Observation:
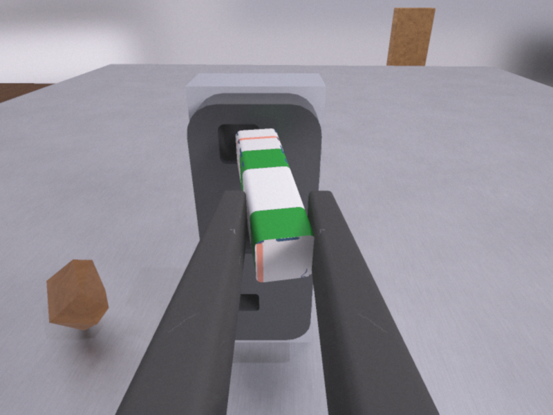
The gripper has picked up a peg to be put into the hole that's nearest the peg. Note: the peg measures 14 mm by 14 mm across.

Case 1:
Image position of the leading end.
(256, 148)
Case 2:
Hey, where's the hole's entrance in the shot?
(239, 144)
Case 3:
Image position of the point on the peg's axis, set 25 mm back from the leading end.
(267, 188)
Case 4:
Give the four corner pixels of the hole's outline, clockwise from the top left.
(217, 124), (260, 124), (260, 163), (220, 163)
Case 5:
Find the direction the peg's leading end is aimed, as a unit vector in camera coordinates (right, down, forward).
[-0.17, -0.60, 0.78]
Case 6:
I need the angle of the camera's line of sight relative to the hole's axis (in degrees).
21
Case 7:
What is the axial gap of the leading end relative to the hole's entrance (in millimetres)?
7
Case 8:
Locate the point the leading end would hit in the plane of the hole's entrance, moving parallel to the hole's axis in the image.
(257, 141)
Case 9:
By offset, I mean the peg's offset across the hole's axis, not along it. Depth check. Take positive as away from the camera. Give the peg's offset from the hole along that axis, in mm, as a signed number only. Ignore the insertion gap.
-3
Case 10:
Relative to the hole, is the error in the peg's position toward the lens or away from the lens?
Toward the lens
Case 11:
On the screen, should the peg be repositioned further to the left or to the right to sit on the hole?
It should be repositioned further to the left.
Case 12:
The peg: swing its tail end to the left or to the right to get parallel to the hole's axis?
Left
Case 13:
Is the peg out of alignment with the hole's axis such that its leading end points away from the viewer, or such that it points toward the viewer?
Toward
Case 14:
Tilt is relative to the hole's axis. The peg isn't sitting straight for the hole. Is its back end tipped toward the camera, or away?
Away
